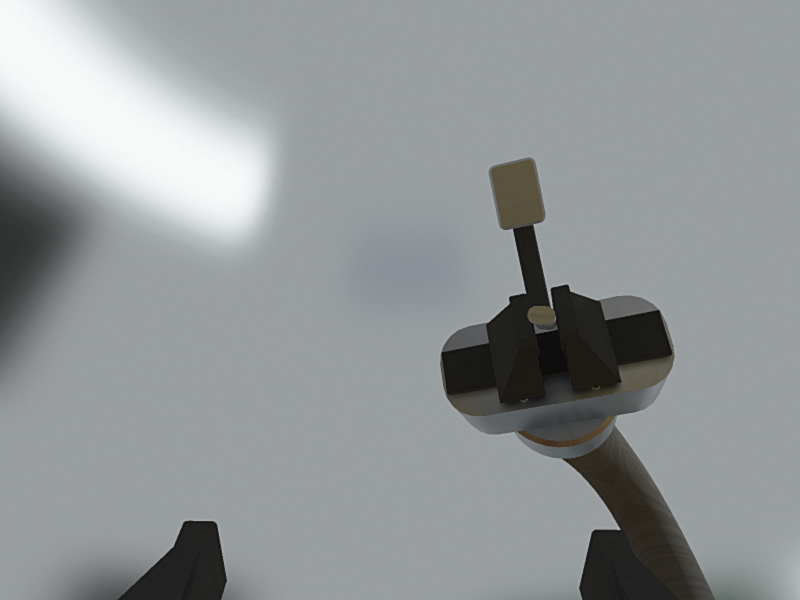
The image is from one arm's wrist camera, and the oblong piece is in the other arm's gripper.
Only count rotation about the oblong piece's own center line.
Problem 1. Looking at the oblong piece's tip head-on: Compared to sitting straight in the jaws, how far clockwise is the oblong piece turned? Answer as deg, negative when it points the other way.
15
